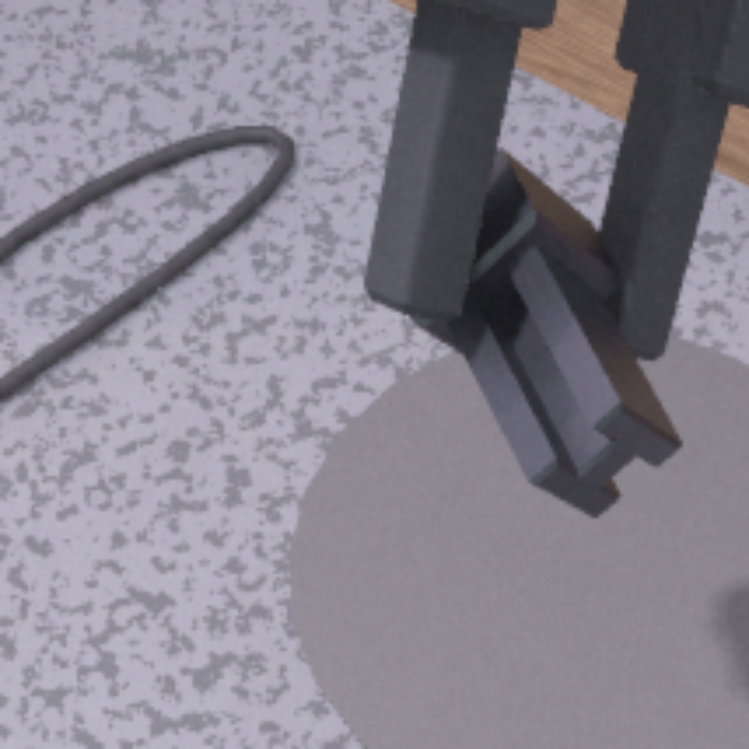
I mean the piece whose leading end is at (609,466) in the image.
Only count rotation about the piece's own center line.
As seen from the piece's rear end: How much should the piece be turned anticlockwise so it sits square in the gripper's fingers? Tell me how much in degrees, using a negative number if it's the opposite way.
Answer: -19.8
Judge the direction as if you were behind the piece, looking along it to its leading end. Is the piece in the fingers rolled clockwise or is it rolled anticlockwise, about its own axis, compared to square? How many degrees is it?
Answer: Anticlockwise, 19.8°
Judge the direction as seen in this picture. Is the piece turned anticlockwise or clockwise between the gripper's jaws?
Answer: Clockwise
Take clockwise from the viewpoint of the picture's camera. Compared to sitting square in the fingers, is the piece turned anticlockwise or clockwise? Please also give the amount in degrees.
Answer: Clockwise, 19.8°
